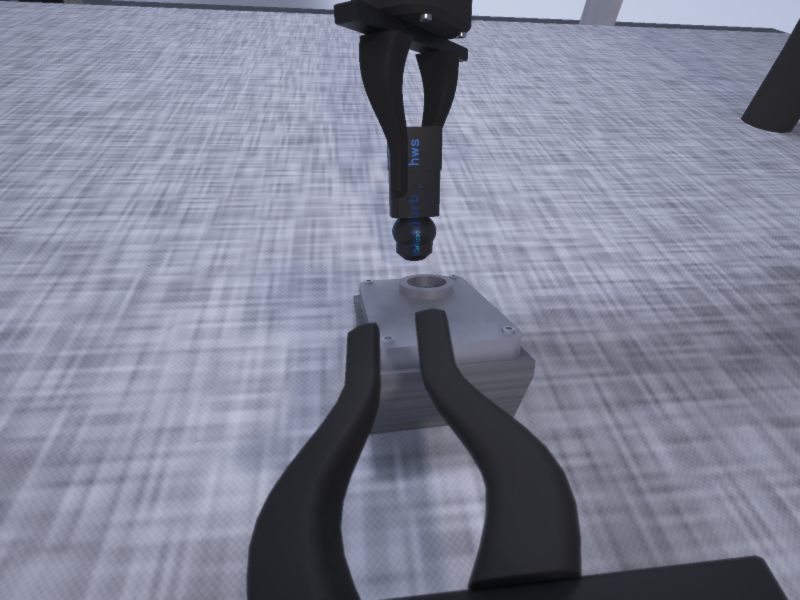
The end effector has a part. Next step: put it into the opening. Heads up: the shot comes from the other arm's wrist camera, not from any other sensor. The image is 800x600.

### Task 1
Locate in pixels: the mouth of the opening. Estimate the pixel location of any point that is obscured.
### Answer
(426, 281)
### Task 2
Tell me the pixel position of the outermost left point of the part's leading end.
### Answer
(403, 258)
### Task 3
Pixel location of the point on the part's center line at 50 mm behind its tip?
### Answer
(414, 154)
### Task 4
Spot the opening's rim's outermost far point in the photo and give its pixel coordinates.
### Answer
(426, 275)
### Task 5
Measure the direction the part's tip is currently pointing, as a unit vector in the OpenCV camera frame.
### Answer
[0.02, 0.93, 0.36]
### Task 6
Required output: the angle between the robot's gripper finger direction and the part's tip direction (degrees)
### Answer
0 degrees
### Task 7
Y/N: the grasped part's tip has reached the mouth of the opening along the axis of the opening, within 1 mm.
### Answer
no
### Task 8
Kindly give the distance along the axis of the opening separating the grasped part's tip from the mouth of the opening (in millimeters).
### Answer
13 mm
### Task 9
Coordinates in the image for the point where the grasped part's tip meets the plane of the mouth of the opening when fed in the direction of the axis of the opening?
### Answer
(414, 282)
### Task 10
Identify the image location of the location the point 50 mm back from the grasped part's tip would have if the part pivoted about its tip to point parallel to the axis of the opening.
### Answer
(414, 154)
